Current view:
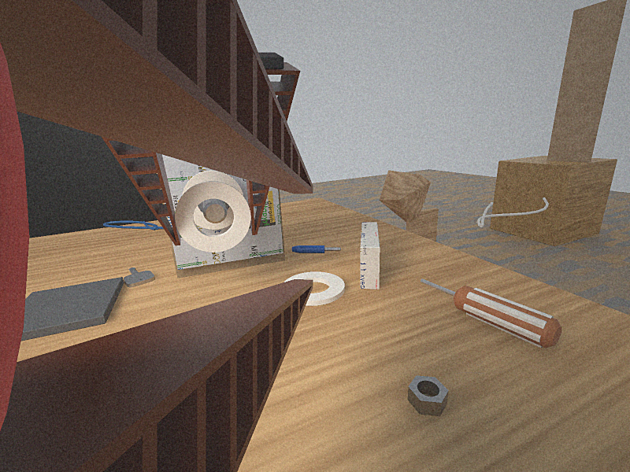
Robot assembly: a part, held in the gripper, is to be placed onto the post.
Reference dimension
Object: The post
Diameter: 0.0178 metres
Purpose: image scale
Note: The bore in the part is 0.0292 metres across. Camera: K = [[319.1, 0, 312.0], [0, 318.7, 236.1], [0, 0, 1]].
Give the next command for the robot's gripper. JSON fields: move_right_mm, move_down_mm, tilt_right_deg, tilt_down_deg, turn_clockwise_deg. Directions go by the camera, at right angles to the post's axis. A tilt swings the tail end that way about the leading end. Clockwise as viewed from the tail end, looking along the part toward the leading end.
{"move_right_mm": 1.3, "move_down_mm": -1.9, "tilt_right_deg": 1, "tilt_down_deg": 0, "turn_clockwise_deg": 0}
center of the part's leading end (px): (214, 216)
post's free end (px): (215, 212)
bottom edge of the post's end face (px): (216, 221)
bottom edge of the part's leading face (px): (217, 250)
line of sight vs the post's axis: 13°
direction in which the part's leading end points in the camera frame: [-0.30, -0.29, 0.91]
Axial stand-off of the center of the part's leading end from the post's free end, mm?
Unclear from nearly end-on: probably 0 to 19 mm. A side view would help.
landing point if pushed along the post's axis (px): (213, 215)
